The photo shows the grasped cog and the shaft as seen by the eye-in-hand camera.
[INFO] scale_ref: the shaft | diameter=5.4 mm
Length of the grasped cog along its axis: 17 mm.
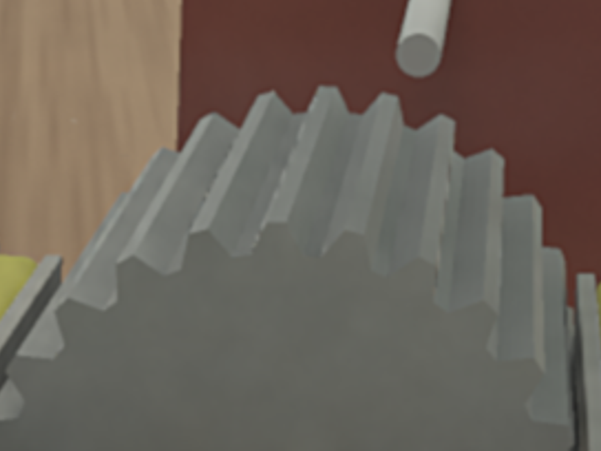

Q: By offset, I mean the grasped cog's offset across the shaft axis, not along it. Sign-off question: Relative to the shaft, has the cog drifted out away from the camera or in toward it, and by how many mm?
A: Out away from the camera, 3 mm
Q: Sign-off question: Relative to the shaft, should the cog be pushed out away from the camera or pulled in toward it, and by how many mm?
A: In toward the camera, 3 mm
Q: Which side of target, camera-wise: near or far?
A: Far.
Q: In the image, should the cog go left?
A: No
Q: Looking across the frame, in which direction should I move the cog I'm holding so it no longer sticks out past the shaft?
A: To the right.
